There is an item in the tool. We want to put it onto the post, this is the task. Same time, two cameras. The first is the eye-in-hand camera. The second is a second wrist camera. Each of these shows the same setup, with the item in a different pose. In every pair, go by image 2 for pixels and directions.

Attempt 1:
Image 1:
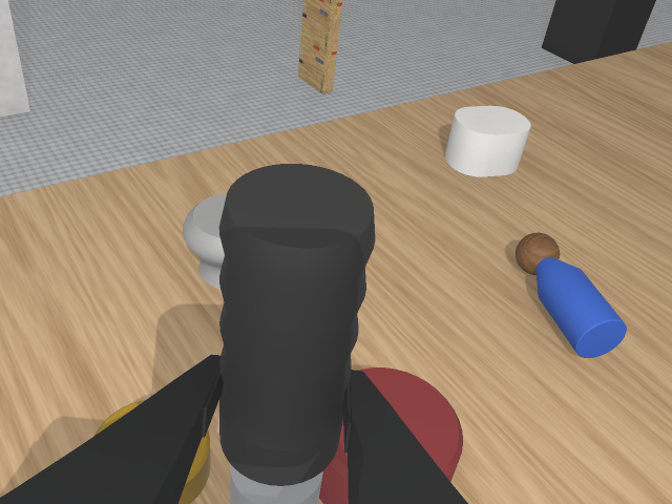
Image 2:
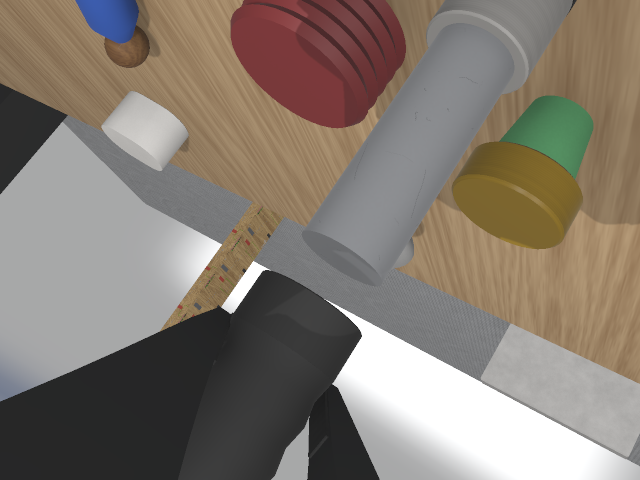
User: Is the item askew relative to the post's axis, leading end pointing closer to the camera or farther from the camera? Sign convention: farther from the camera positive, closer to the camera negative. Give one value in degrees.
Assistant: 0
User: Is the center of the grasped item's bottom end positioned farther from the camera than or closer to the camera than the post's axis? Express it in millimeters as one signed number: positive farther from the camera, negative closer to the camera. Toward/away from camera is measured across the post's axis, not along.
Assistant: 0
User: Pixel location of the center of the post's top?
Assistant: [341, 259]
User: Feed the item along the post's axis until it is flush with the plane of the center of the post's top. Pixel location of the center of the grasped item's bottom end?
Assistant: [341, 259]

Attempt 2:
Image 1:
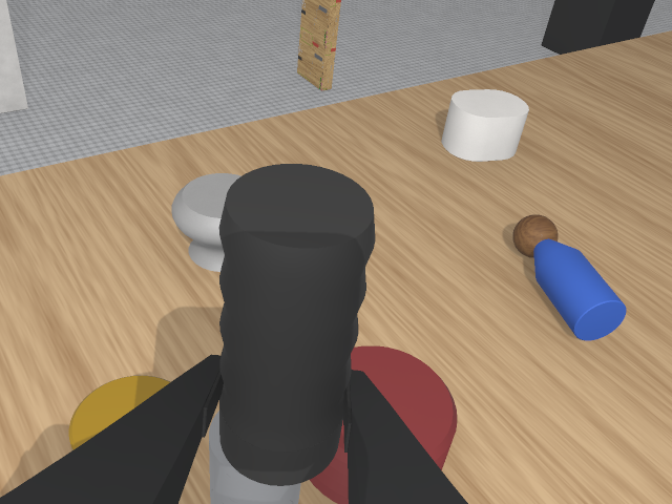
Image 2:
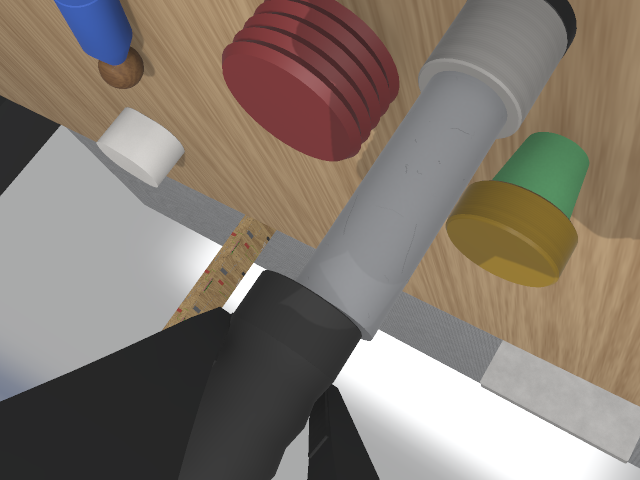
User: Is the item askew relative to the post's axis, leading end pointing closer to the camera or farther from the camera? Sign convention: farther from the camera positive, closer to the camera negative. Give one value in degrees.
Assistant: 0
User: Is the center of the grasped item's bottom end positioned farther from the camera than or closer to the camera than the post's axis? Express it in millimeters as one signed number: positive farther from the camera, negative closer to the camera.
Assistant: -1
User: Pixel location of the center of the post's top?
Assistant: [330, 313]
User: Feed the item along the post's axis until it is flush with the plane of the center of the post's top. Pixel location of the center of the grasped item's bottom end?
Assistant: [313, 301]

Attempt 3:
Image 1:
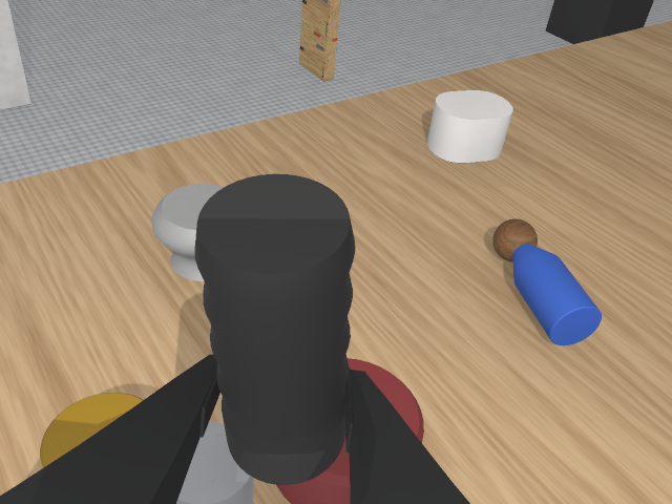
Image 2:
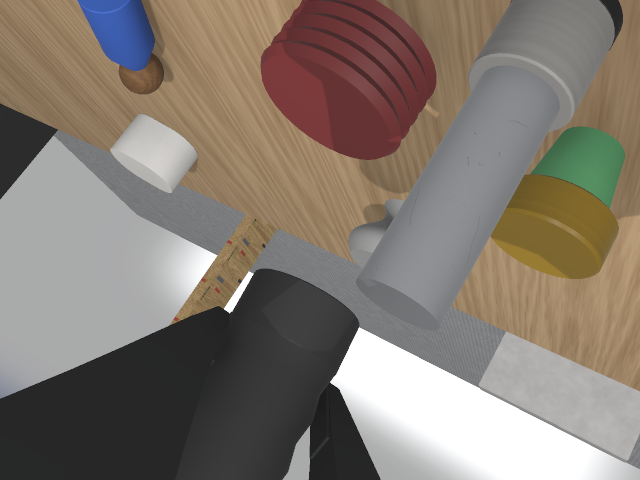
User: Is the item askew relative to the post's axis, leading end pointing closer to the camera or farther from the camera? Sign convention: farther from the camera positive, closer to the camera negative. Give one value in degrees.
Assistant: 3
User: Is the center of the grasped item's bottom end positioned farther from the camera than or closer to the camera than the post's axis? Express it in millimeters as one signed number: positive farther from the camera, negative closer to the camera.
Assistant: -1
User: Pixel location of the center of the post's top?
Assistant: [396, 304]
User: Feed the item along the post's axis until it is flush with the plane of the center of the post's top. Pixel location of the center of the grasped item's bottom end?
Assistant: [330, 262]
